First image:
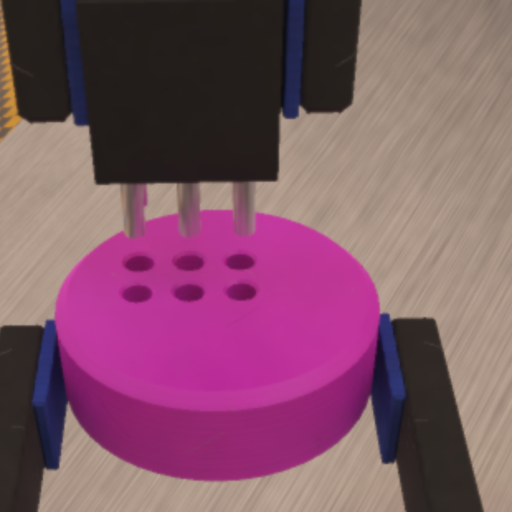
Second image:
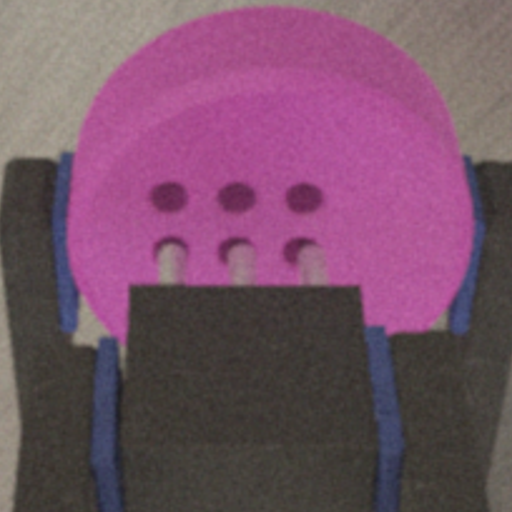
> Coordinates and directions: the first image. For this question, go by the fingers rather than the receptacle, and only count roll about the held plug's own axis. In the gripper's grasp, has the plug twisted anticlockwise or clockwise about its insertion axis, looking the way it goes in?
Clockwise
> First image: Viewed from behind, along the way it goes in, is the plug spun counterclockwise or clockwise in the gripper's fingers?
clockwise
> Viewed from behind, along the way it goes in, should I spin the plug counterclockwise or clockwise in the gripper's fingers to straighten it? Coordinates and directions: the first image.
counterclockwise
